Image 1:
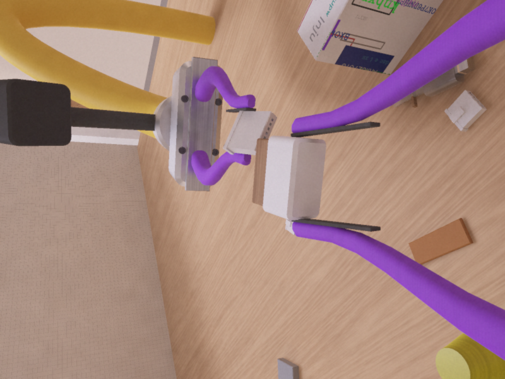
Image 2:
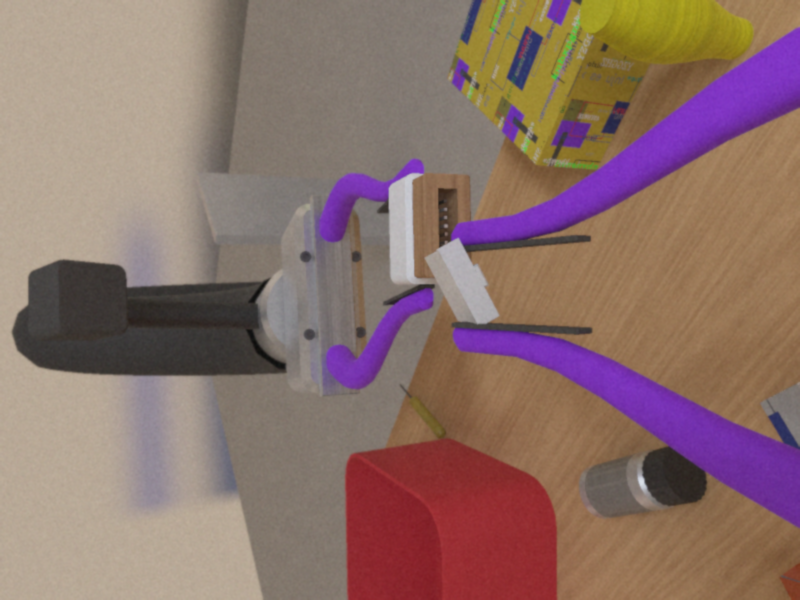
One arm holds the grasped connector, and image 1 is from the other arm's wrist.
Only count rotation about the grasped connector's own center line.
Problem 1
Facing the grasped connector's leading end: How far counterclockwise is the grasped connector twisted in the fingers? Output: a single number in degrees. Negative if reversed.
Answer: -27
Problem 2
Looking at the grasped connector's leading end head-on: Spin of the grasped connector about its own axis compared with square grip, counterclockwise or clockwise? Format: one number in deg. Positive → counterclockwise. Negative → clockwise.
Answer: -27
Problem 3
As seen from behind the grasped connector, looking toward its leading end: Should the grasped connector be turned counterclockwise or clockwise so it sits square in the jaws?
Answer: Clockwise
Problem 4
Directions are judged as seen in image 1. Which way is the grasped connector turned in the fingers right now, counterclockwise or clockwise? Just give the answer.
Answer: Clockwise
